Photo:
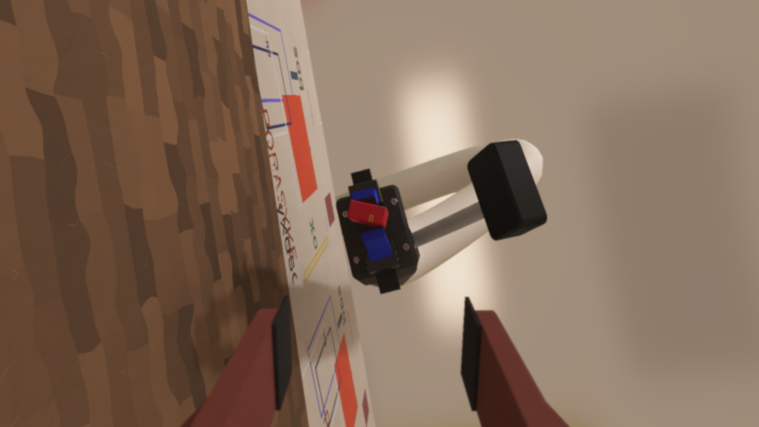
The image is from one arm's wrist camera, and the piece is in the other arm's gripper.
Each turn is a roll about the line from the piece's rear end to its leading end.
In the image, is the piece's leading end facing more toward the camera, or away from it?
Toward

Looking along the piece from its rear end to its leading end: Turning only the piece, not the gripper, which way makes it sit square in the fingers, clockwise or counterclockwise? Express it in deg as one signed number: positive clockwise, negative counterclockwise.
+27
